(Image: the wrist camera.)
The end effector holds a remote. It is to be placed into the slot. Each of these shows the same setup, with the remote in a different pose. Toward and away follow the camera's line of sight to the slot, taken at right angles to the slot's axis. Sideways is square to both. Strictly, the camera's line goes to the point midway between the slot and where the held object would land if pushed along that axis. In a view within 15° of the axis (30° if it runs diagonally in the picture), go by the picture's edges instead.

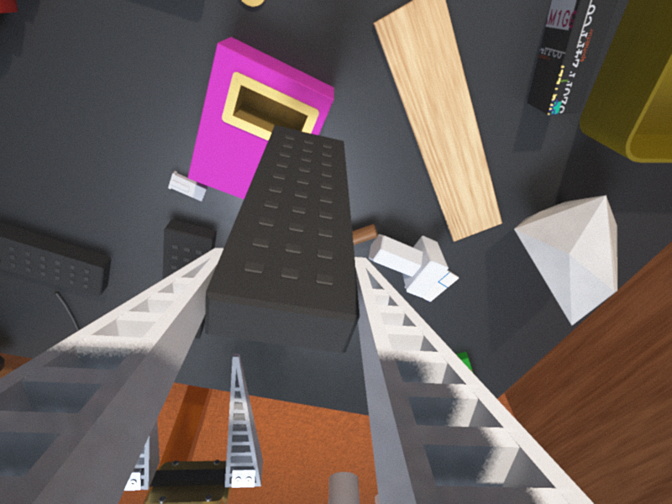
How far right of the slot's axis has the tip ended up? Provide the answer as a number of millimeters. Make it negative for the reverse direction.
+26.3
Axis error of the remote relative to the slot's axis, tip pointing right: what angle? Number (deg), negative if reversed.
0
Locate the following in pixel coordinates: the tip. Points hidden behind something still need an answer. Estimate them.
(307,145)
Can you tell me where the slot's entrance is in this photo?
(270,115)
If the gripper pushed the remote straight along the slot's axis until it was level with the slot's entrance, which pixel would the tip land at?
(309,129)

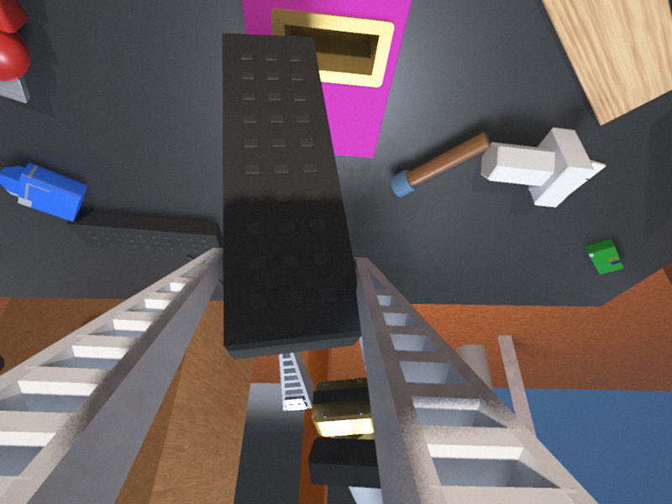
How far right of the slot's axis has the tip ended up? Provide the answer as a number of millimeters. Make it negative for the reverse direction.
-28.6
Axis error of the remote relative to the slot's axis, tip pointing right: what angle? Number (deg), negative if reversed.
-10
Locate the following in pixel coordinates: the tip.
(269,50)
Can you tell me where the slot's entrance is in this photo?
(330,51)
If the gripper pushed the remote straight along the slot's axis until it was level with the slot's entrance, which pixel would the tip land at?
(270,45)

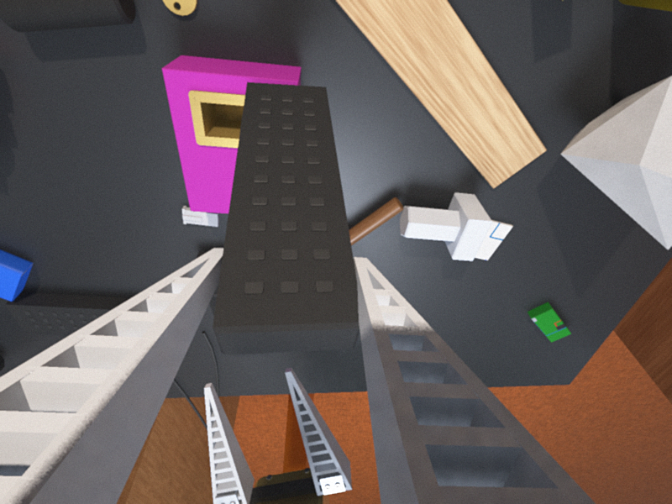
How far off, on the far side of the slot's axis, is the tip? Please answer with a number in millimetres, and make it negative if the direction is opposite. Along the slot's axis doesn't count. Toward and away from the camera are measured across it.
-29.3
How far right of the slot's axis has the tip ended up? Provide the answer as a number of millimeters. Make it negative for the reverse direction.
+18.1
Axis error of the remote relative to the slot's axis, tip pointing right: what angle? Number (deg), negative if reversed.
-8
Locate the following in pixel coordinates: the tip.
(287,98)
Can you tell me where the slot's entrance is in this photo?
(240,122)
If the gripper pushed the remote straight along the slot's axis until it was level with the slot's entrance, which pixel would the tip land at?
(289,91)

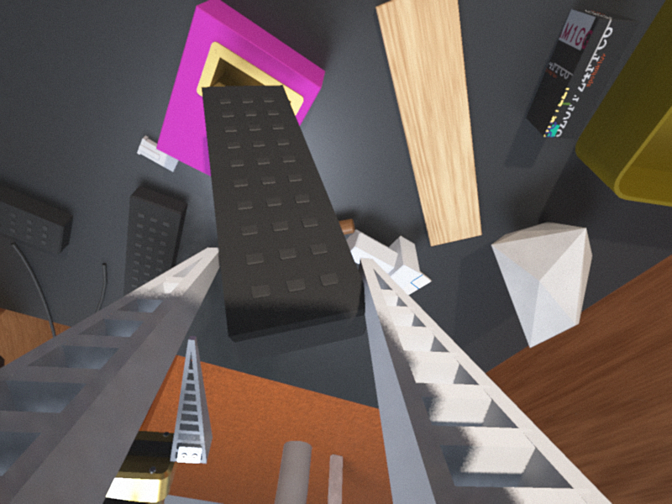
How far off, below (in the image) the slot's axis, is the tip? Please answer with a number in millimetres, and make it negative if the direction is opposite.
-5.3
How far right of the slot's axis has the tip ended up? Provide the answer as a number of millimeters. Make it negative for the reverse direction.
+3.2
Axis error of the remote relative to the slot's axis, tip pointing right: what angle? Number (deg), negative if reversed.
-19
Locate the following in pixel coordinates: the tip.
(244,100)
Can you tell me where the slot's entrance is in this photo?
(250,95)
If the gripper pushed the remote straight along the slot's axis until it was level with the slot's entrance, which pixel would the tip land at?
(254,85)

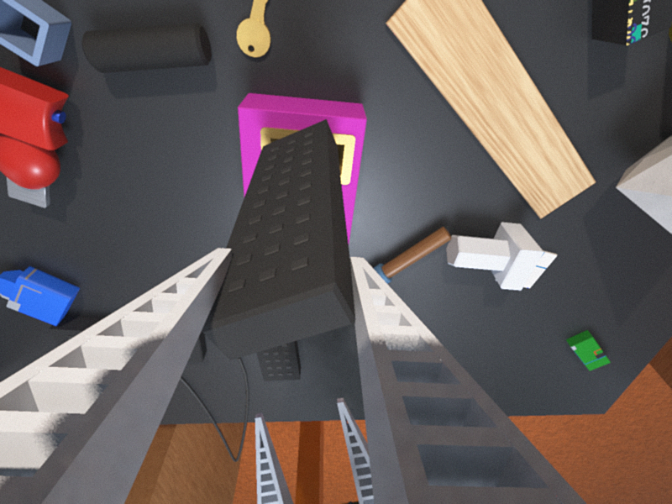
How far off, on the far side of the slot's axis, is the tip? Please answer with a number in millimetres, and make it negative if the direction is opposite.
-8.4
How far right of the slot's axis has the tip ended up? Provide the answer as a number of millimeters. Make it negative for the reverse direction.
-5.2
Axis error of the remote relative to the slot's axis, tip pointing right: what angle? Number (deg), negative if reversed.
-1
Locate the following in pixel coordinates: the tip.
(300,144)
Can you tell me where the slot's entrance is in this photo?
(307,157)
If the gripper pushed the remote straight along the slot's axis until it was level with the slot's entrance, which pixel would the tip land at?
(300,142)

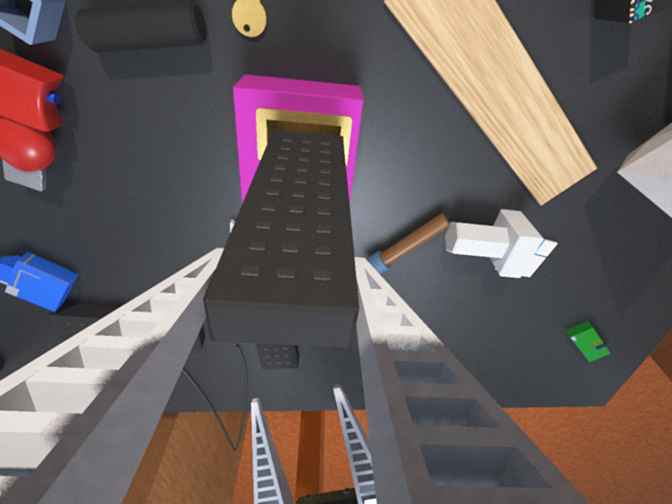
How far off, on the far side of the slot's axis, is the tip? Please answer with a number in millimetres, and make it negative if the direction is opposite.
+0.2
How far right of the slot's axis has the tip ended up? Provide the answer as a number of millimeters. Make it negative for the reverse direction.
+3.1
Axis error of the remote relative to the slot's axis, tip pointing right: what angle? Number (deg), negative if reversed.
0
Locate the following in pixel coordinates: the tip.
(307,145)
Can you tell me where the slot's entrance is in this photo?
(303,139)
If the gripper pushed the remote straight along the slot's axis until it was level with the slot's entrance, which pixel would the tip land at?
(308,141)

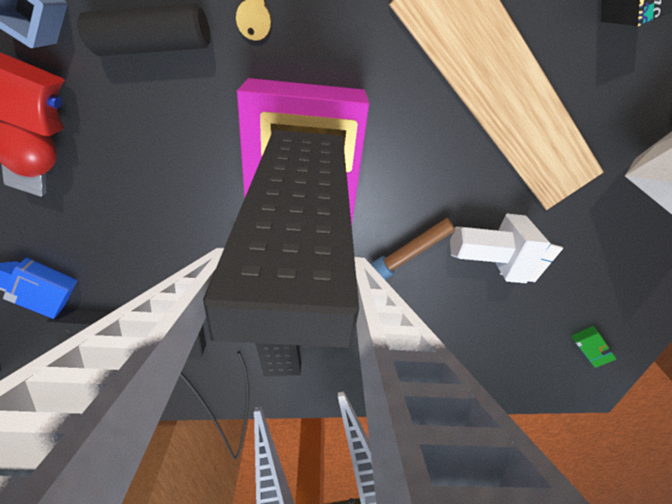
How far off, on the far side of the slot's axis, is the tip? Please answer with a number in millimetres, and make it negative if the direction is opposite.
0.0
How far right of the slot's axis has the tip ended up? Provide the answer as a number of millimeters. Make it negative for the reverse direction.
0.0
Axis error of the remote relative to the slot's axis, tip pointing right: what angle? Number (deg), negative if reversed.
0
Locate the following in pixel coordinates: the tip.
(307,145)
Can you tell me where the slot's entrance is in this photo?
(308,143)
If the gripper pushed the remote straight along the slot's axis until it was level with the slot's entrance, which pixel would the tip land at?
(308,143)

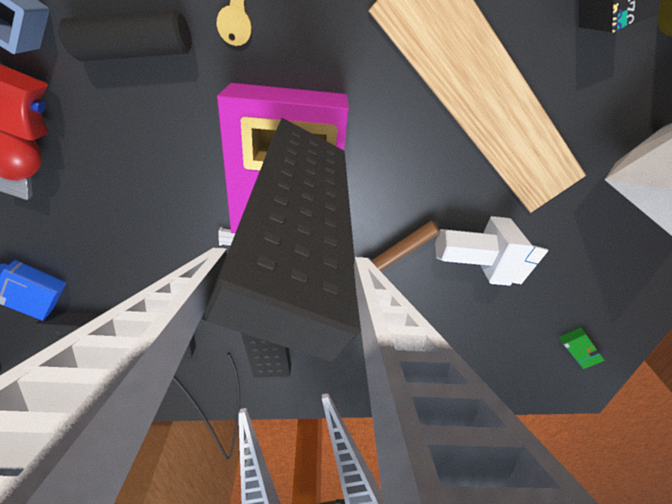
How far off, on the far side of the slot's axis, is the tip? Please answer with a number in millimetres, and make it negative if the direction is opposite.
-5.6
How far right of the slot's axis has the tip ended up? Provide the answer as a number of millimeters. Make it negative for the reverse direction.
+10.6
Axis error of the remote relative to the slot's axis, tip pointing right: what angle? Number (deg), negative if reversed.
0
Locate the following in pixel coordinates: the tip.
(308,145)
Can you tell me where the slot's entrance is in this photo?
(289,147)
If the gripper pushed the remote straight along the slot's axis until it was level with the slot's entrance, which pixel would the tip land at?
(308,143)
